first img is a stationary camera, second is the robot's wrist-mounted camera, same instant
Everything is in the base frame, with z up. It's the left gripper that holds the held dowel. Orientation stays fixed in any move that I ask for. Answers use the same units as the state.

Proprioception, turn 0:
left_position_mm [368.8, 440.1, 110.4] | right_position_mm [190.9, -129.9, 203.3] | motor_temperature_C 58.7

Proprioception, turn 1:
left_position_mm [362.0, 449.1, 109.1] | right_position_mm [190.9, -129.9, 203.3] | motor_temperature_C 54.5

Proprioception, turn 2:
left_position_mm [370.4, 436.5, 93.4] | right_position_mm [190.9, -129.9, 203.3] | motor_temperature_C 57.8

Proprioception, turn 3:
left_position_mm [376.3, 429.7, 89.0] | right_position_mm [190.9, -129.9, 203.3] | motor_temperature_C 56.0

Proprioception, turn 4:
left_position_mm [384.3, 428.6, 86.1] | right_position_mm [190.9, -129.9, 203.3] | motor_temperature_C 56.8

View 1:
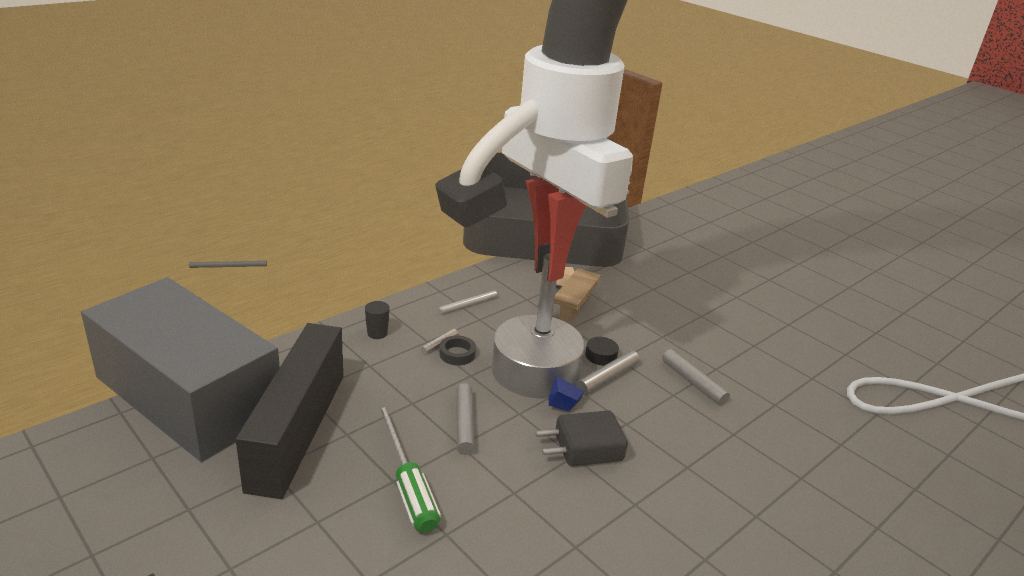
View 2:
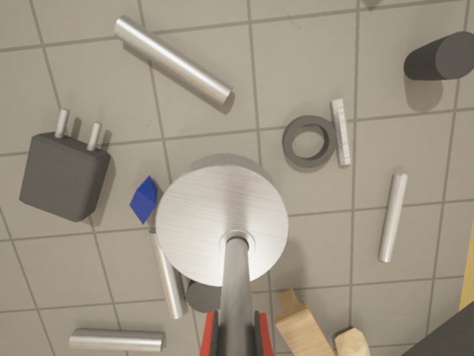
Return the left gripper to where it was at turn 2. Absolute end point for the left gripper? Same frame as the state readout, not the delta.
[370.4, 436.5, 93.4]
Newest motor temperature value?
56.8 C
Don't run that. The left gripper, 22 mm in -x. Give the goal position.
[362.3, 428.6, 86.1]
